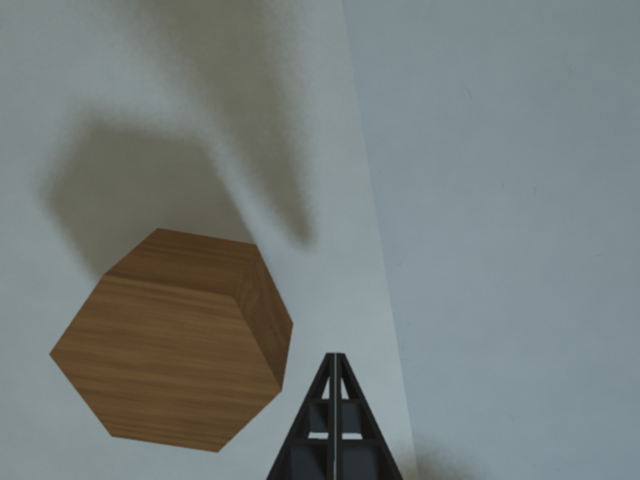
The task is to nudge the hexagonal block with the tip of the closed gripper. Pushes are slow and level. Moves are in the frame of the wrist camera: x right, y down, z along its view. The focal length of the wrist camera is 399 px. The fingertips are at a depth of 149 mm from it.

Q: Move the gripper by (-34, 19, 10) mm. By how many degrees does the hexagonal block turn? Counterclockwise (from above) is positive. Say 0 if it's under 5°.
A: -20
